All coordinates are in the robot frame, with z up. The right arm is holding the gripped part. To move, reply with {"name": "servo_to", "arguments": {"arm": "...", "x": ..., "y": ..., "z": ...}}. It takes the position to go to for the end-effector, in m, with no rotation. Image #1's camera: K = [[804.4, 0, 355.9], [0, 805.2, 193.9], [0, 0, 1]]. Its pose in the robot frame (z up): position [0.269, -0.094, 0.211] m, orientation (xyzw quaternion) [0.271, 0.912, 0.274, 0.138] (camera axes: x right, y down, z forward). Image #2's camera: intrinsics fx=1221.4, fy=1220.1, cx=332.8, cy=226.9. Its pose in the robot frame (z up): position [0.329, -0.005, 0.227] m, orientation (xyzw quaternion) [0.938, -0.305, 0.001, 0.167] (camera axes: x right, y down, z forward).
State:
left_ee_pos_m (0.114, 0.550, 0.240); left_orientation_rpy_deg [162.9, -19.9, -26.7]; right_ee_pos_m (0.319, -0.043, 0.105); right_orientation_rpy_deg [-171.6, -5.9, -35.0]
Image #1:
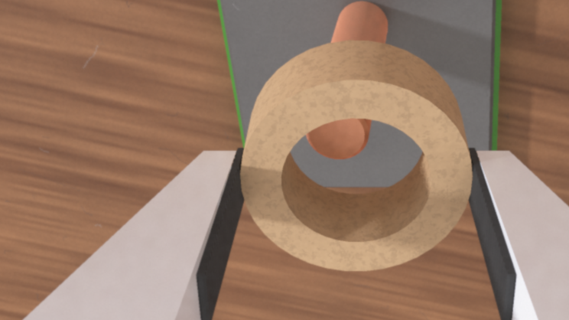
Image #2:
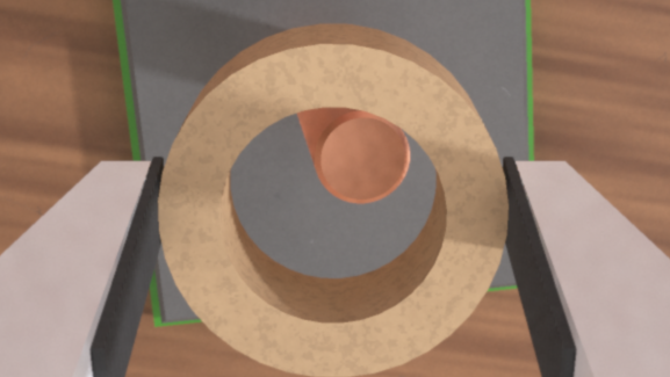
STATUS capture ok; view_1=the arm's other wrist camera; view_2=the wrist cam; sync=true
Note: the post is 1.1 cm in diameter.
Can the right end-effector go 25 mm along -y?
{"name": "servo_to", "arguments": {"arm": "right", "x": 0.319, "y": -0.068, "z": 0.105}}
